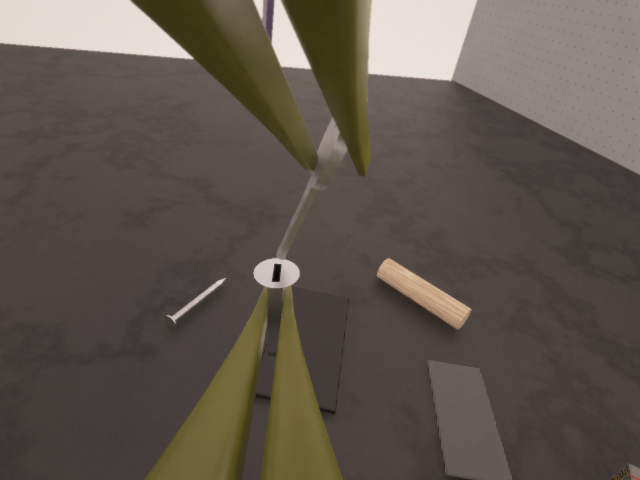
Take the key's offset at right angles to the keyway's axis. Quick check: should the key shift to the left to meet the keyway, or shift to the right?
It should shift to the left.
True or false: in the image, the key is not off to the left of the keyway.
True
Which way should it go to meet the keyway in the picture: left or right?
Left
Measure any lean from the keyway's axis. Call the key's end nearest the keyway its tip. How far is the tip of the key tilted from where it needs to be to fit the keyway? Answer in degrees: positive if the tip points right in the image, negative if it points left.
-18°
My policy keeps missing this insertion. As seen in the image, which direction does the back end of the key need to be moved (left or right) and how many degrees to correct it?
Left, 18 degrees
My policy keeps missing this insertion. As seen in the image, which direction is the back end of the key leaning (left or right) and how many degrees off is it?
Right, 18 degrees
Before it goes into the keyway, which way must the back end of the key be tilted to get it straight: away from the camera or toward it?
The back end must be tilted 5° away from the camera.
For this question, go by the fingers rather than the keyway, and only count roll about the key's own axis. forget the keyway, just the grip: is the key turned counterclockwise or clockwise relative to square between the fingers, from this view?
counterclockwise
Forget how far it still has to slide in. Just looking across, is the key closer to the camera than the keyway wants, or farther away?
farther away
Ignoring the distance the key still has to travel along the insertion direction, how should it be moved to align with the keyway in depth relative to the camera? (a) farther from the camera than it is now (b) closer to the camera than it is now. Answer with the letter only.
b
